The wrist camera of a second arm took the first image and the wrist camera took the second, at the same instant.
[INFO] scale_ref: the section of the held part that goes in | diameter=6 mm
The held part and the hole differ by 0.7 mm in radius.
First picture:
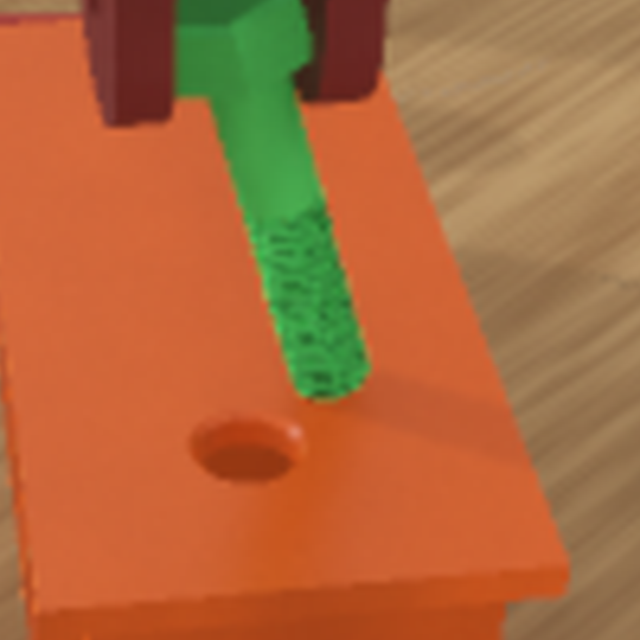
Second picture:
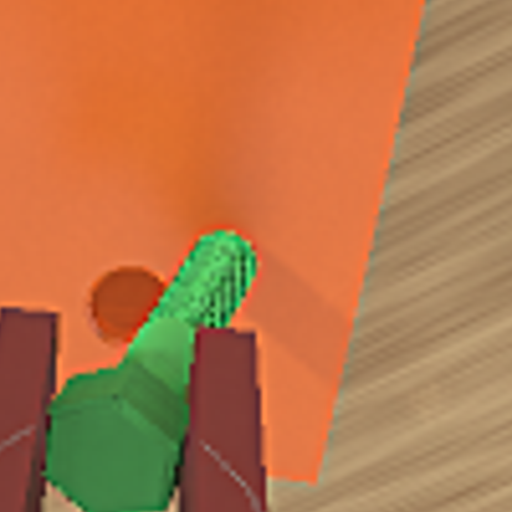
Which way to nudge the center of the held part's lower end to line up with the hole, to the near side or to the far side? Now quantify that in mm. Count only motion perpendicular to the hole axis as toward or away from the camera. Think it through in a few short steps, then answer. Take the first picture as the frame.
The first picture: tip at [331, 375], hole at [247, 445]
The second picture: tip at [224, 261], hole at [132, 308]
Let g be the gap along the axis, d the offset away from the first picture's camera, and s the offset to the right in the first picture
s ≈ 5.9 mm
In the first picture it looks 5.3 mm out along the axis: 0.77 g + 0.64 d - 0.01 s = 5.3
In the second picture it looks -4.8 mm out along the axis: 0.45 g - 0.86 d + 0.21 s = -4.8
Solving: g = 0.8 mm, d = 7.4 mm
Answer: 7.4 mm to the near side
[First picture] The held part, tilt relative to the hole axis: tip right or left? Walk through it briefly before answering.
Tip at [331, 375]
30 mm back along its center line: [236, 43]
If it were straight, that would be at [345, 16]
The difference has a component of 108.1 px left
At about 15.24 px/mm, that's 108.1 / 15.24 = 7.1 mm
Its rear end leans asin(7.1 / 30) = 14° that way, so its tip points right
Answer: Right
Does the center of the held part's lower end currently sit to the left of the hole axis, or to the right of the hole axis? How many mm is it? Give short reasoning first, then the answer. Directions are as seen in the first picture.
Tip at [331, 375], hole at [247, 445]
Gap along the axis ≈ 0.8 mm
Pushed straight in, it lands at [331, 383]
Its miss has a component of 82.4 px right
Scale that way ≈ 13.85 px/mm
Offset = 82.4 / 13.85 = 5.9 mm
Answer: 5.9 mm right
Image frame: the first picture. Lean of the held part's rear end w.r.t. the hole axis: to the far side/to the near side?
Near side
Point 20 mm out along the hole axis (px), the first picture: [250, 214]
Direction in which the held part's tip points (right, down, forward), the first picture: [0.29, 0.73, 0.62]
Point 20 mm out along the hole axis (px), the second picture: [121, 426]
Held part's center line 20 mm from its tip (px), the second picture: [161, 367]
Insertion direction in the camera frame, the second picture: [-0.02, -0.37, 0.93]
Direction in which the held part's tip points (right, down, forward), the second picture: [0.22, -0.35, 0.91]
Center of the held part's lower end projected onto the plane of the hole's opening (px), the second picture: [224, 257]
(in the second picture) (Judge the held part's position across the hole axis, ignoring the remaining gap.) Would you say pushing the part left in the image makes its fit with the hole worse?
No
